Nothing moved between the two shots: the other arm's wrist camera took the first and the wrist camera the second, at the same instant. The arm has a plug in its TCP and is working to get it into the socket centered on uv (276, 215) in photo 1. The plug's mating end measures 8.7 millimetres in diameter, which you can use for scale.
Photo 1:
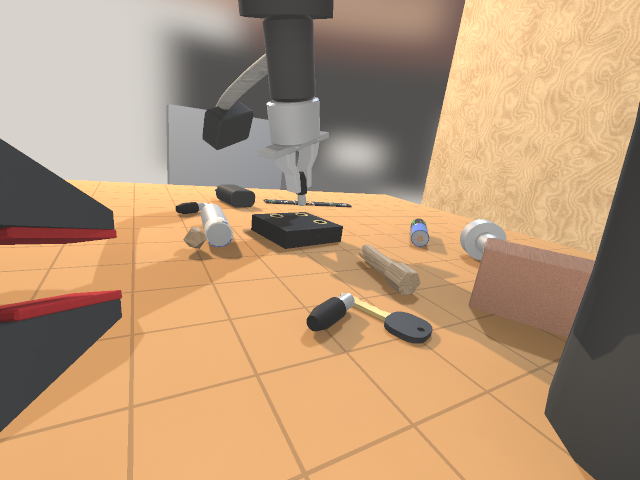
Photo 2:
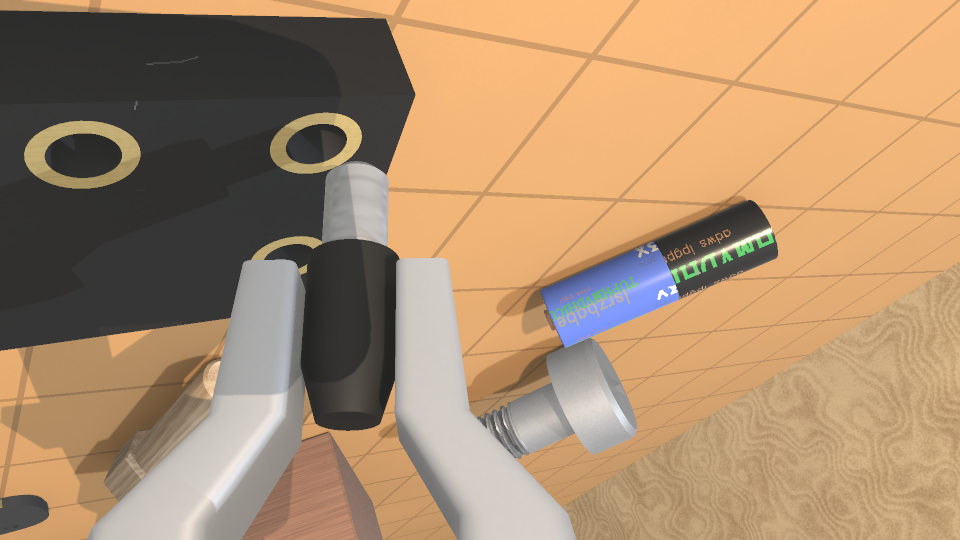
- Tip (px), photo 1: (302, 205)
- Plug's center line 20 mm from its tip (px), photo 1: (301, 187)
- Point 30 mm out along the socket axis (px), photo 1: (279, 185)
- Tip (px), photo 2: (357, 173)
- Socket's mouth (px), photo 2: (84, 156)
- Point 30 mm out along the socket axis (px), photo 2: (113, 359)
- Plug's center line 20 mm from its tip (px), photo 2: (352, 302)
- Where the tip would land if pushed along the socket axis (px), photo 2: (341, 123)
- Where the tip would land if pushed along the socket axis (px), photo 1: (301, 213)

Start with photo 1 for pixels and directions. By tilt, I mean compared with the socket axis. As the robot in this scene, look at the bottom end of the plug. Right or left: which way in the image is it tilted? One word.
right

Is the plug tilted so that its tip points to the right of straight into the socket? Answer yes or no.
yes

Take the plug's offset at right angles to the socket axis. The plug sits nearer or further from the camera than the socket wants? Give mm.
Further, 23.5 mm.

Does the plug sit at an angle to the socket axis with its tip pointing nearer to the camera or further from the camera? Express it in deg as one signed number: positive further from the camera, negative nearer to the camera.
+14

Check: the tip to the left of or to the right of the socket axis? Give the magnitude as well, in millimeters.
25.0 mm right

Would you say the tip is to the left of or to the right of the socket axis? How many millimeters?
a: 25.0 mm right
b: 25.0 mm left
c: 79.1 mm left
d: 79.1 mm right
a

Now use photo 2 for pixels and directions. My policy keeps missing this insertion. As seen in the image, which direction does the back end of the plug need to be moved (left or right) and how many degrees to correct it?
Right, 17 degrees

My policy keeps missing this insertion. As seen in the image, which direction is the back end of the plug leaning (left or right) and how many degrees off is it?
Left, 17 degrees
